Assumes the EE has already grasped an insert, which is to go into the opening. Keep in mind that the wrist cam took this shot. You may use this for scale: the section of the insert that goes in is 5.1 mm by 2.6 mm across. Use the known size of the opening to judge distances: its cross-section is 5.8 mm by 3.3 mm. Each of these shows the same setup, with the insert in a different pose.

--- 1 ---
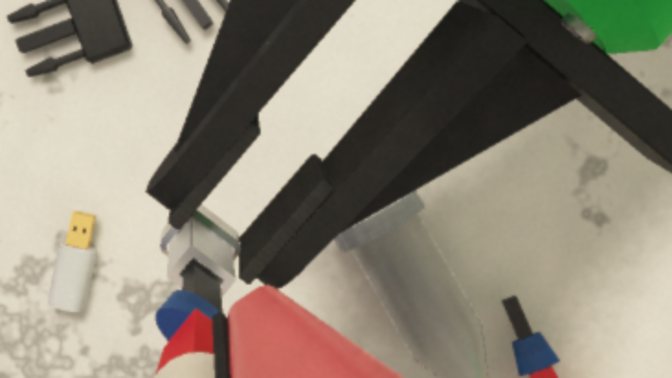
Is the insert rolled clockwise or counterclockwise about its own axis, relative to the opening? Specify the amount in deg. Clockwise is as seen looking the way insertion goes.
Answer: 0°

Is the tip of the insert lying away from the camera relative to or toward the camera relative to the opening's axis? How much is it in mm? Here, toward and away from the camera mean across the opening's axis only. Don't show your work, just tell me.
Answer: 0.0 mm

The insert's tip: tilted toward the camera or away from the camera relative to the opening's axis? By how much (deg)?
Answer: 0°

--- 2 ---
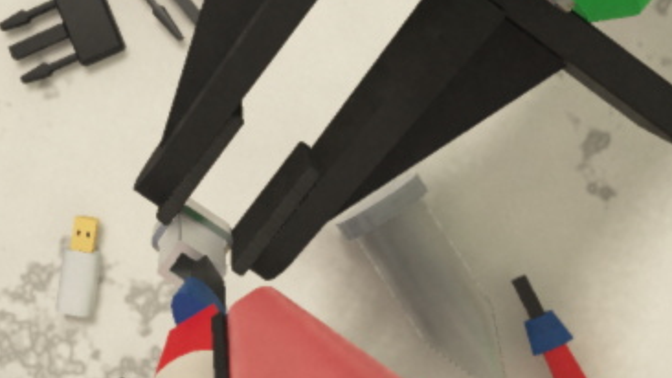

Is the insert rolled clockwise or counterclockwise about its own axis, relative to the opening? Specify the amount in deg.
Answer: 22° clockwise

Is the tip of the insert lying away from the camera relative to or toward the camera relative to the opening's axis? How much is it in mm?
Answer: 0.0 mm

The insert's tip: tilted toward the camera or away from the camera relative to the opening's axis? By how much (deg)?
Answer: 1° toward

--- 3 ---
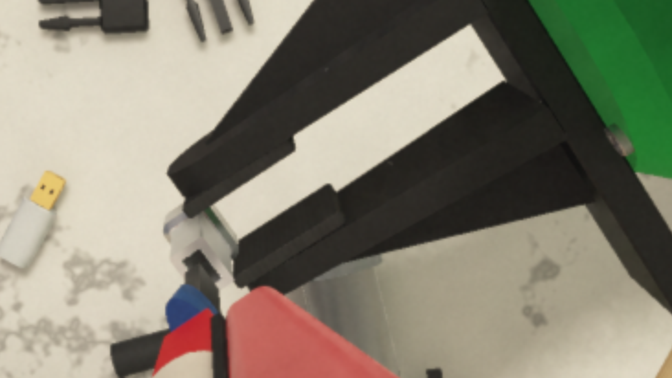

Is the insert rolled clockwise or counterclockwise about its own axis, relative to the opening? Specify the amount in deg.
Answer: 0°

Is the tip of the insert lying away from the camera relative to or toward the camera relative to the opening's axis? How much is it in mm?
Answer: 0.0 mm

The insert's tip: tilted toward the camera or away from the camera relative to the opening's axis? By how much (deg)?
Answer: 0°

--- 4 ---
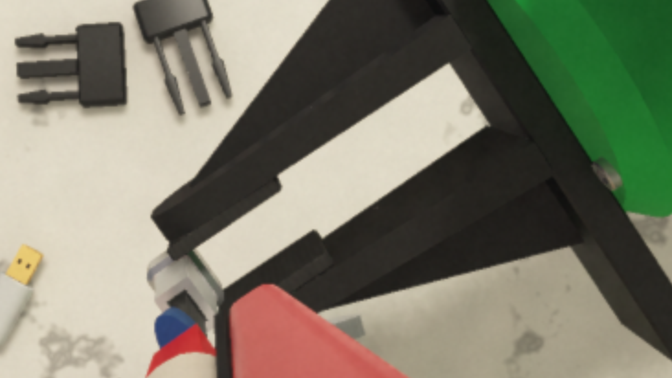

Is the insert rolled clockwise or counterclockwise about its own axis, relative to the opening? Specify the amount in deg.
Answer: 0°

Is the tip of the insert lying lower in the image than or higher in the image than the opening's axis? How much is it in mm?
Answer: 0.0 mm

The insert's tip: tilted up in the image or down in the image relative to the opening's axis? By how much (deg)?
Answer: 0°

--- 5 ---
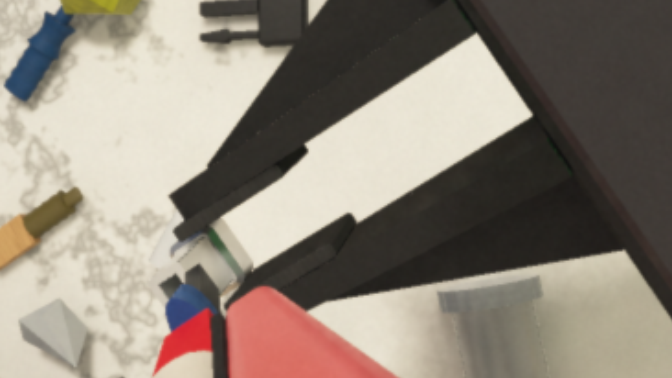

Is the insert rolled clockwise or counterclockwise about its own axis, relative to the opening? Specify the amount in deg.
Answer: 1° clockwise

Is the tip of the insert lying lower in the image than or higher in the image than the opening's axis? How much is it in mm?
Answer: 2.9 mm higher

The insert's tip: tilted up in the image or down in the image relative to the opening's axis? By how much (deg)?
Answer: 0°

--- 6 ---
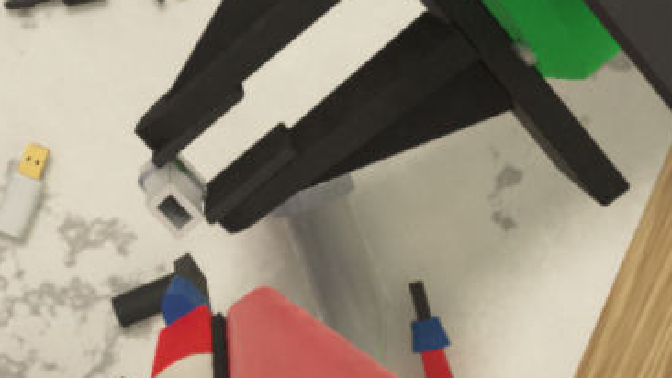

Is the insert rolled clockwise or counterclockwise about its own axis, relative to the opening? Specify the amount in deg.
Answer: 10° clockwise

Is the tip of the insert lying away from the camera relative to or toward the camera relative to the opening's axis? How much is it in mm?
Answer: 1.0 mm away

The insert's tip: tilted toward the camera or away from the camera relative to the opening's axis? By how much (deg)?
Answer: 0°

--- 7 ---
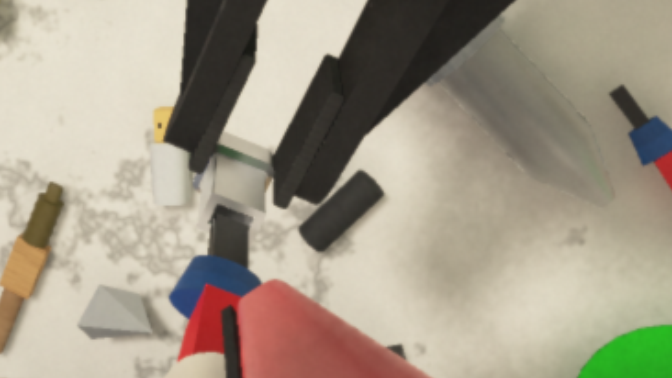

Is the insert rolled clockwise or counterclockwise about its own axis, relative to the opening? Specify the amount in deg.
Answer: 0°

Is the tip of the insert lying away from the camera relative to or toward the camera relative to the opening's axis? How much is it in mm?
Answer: 0.1 mm toward

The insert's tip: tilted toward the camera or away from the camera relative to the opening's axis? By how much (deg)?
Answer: 0°

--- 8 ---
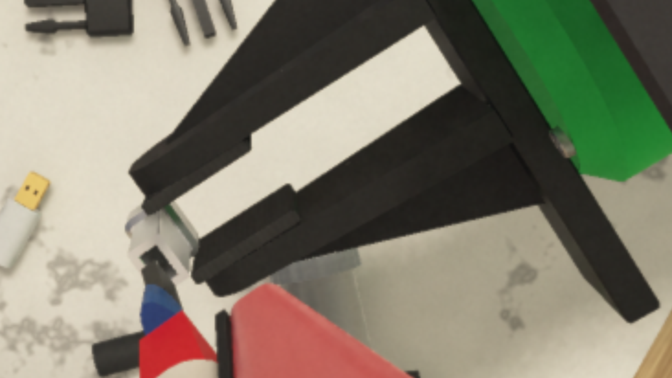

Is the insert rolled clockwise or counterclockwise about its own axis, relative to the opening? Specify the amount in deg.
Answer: 0°

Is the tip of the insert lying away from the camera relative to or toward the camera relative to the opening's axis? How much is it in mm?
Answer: 1.3 mm toward

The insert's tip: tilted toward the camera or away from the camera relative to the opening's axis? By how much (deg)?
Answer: 1° toward
